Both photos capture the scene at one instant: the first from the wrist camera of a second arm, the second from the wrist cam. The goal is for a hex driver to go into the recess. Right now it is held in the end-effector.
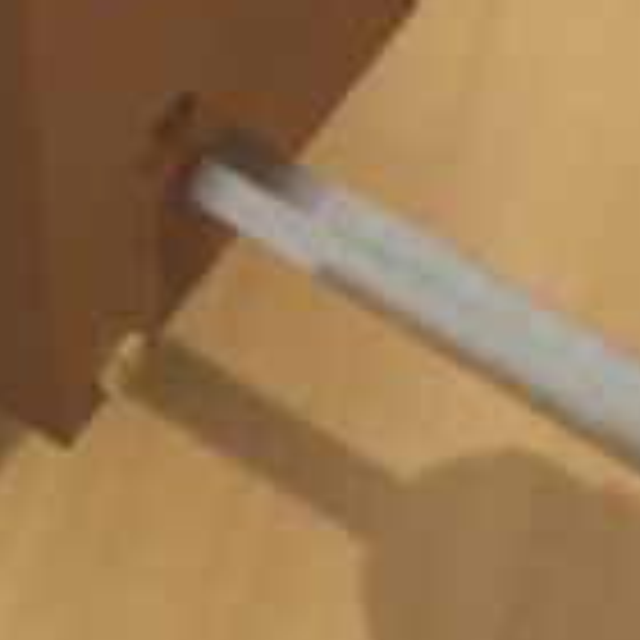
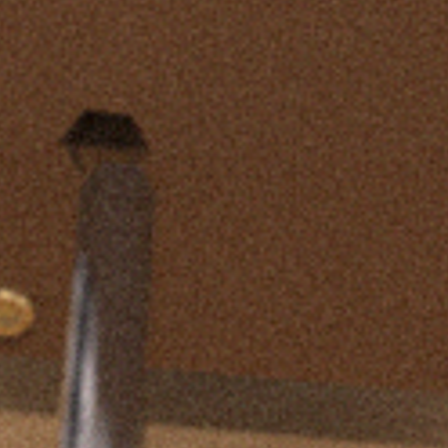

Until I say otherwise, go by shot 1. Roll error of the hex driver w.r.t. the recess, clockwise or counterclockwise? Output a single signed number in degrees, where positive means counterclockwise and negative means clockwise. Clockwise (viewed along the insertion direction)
0
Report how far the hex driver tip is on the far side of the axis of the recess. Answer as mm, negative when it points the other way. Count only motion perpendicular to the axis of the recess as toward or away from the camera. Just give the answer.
2.3
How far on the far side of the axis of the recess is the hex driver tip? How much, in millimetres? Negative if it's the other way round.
2.3
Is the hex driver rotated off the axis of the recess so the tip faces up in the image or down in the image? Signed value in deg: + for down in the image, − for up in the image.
-1
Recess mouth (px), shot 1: [169, 141]
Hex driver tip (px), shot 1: [210, 161]
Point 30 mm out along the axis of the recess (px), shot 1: [587, 373]
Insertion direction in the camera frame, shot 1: [-0.83, -0.50, 0.24]
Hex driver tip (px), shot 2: [118, 188]
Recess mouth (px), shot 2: [104, 148]
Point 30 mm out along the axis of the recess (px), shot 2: [89, 424]
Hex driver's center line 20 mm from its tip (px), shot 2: [103, 372]
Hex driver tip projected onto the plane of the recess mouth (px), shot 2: [119, 169]
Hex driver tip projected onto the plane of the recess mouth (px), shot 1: [181, 145]
